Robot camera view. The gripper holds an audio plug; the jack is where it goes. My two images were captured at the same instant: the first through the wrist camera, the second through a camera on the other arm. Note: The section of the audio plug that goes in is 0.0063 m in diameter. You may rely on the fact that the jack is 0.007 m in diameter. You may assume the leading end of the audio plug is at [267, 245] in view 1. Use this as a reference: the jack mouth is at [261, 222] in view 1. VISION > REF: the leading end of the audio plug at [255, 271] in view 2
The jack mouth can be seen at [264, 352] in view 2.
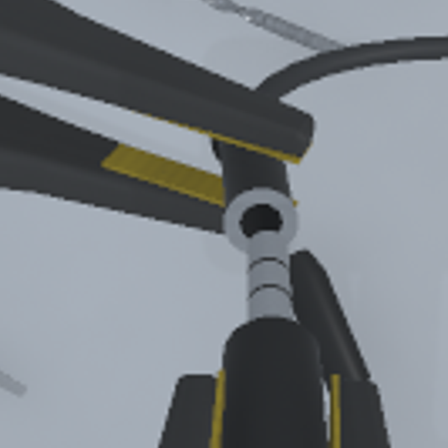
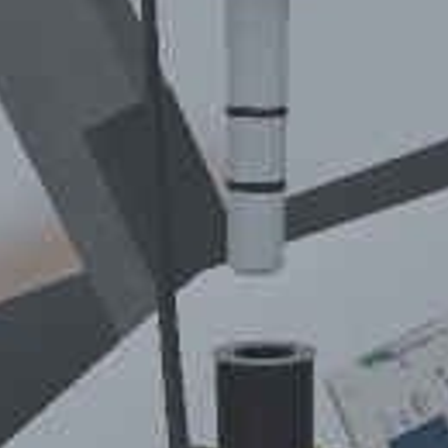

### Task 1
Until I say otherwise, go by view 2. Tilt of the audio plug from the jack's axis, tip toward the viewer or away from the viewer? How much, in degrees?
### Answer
Away, 3°
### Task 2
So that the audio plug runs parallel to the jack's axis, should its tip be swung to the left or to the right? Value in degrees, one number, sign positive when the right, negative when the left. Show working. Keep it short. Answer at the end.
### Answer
Tip at [255, 271]
20 mm back along its center line: [257, 79]
If it were straight, that would be at [252, 79]
The difference has a component of 4.6 px to the right
At about 9.57 px/mm, that's 4.6 / 9.57 = 0.5 mm
Its back end leans asin(0.5 / 20) = 1° that way, so its tip points to the left
=> 1
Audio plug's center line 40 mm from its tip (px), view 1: [272, 401]
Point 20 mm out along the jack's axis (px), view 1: [269, 286]
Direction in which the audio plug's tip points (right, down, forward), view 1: [-0.04, -0.64, 0.77]
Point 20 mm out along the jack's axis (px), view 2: [262, 169]
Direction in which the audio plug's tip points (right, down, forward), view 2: [-0.02, 0.92, 0.40]
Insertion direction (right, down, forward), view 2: [0.01, 0.93, 0.36]
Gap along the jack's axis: 9.0 mm
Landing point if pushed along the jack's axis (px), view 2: [256, 351]
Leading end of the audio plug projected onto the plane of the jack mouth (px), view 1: [263, 218]
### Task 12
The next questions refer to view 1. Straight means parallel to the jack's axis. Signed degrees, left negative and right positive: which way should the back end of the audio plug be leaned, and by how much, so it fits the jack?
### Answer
+3°
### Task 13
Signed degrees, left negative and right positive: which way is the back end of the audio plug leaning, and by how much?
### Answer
-3°
